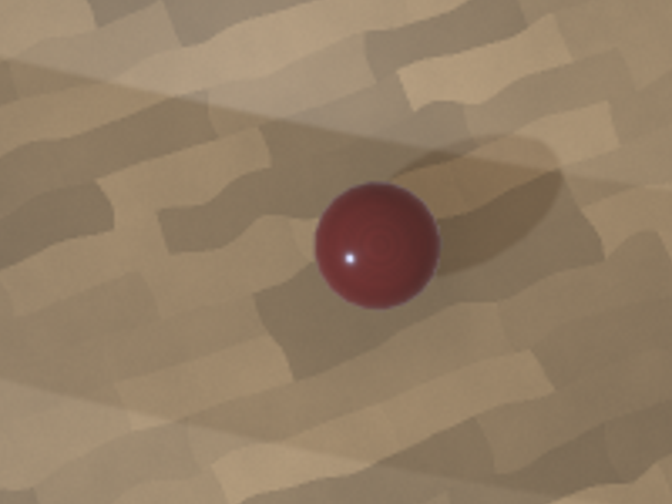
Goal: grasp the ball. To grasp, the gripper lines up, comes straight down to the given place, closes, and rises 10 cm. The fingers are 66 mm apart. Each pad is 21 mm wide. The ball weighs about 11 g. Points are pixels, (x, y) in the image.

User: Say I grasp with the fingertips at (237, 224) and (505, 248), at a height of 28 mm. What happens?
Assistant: It slips out of the fingers as they lift.
